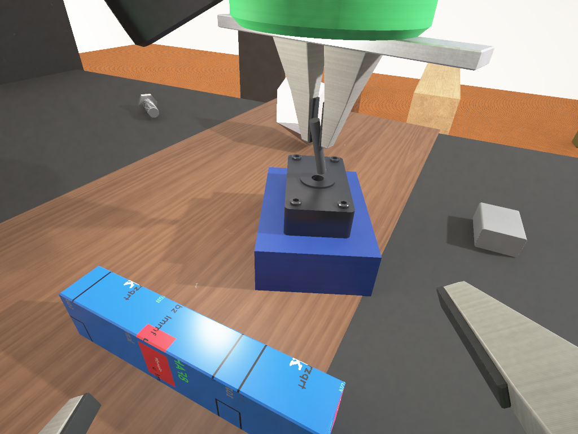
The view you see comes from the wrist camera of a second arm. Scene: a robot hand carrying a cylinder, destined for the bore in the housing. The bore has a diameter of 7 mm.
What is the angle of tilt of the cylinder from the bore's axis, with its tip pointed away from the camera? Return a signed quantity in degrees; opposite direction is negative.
10
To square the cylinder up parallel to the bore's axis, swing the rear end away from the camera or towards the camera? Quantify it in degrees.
10 deg away
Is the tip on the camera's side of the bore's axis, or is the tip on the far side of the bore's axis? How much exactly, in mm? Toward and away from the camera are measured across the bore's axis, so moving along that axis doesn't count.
2.9 mm to the far side
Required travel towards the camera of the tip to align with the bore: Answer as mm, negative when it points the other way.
2.9
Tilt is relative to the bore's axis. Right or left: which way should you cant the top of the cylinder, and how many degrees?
Right, 12 degrees
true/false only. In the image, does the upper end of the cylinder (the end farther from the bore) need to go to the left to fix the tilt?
false
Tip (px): (321, 171)
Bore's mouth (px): (317, 178)
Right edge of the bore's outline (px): (323, 178)
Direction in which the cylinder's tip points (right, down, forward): [0.18, 0.72, 0.67]
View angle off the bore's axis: 62 deg
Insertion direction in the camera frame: [-0.04, 0.82, 0.58]
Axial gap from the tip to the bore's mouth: 2.7 mm
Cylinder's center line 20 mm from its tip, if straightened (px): (325, 137)
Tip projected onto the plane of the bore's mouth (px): (321, 175)
